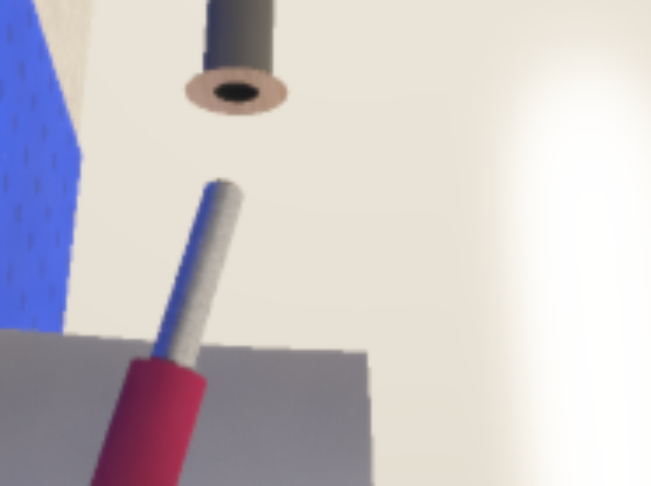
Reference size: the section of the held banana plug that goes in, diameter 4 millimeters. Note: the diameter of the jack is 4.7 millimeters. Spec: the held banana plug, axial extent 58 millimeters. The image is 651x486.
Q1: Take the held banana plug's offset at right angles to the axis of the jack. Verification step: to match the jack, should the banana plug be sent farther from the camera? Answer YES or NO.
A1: YES

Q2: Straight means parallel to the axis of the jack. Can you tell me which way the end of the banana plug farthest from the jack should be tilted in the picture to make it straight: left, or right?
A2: Right

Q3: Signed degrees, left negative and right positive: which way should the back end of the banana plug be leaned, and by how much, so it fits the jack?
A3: +14°

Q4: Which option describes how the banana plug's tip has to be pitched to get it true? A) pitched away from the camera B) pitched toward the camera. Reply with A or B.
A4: A

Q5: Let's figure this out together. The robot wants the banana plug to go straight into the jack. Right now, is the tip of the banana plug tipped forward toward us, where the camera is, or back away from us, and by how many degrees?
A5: Forward toward us, 3 degrees.
